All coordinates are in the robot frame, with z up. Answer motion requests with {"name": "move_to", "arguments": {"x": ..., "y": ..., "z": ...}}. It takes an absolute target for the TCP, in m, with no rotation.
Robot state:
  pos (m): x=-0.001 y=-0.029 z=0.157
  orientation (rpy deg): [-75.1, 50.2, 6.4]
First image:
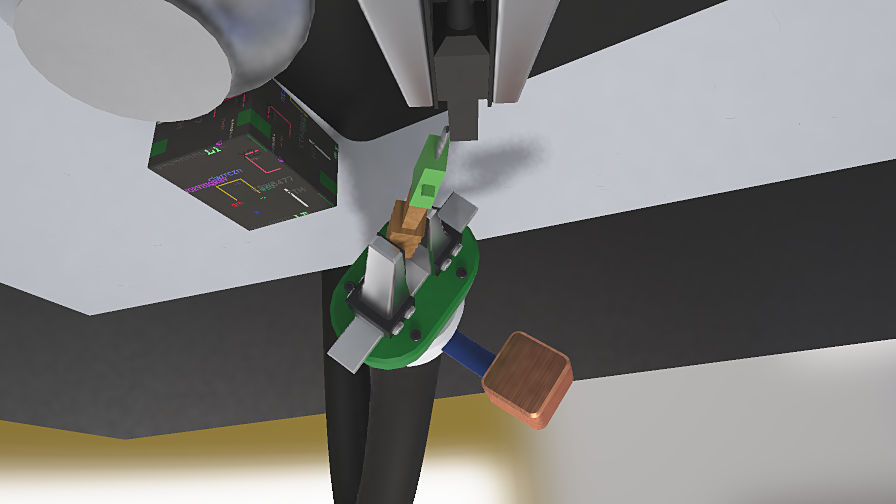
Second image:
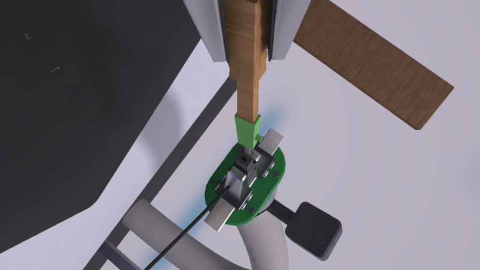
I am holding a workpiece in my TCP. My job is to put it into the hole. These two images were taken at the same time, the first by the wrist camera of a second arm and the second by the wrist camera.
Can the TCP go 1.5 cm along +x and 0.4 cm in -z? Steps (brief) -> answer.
Now at x=-0.001 y=-0.029 z=0.157
Move by x=0.015 y=0.000 z=-0.004
x: -0.001 + 0.015 = 0.014
y: -0.029 + 0.000 = -0.029
z: 0.157 - 0.004 = 0.153
Final answer: {"name": "move_to", "arguments": {"x": 0.014, "y": -0.029, "z": 0.153}}
